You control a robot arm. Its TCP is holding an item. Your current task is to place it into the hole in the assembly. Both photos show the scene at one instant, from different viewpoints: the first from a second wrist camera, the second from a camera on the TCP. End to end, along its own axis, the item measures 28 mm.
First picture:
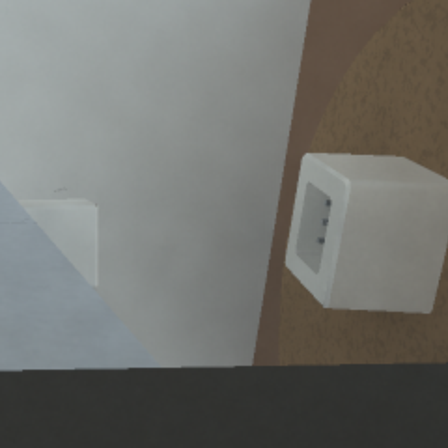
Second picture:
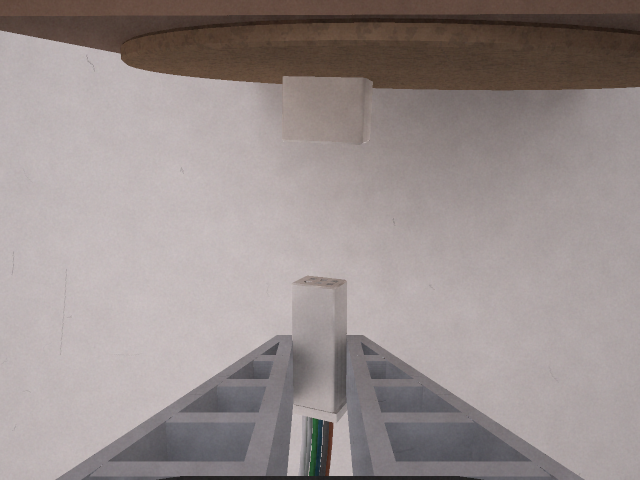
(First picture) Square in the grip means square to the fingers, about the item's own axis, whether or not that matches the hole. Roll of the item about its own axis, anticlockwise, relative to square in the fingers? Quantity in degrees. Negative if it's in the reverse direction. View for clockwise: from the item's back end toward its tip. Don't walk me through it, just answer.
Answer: 24
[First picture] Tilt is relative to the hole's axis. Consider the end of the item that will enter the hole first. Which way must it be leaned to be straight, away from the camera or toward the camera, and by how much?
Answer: Toward the camera, 3°
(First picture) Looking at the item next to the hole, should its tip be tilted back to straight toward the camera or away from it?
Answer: Its tip should be tilted back toward the camera.
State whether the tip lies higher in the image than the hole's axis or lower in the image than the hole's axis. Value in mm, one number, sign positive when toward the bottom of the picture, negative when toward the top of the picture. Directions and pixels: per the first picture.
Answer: 3.1
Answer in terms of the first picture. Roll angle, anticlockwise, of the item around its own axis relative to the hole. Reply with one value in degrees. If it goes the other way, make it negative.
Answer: 13
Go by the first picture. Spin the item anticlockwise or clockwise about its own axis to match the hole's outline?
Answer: Clockwise
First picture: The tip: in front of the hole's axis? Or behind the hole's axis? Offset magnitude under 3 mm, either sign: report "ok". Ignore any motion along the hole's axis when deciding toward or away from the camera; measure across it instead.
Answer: In front
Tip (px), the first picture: (92, 242)
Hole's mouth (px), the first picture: (312, 227)
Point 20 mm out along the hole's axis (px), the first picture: (149, 219)
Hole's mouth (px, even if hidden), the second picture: (327, 141)
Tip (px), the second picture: (319, 281)
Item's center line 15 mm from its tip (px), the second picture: (319, 350)
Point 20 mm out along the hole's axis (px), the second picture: (324, 235)
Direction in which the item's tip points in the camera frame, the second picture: [0.00, -0.99, -0.17]
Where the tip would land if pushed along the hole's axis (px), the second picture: (324, 143)
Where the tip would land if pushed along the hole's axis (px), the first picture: (335, 254)
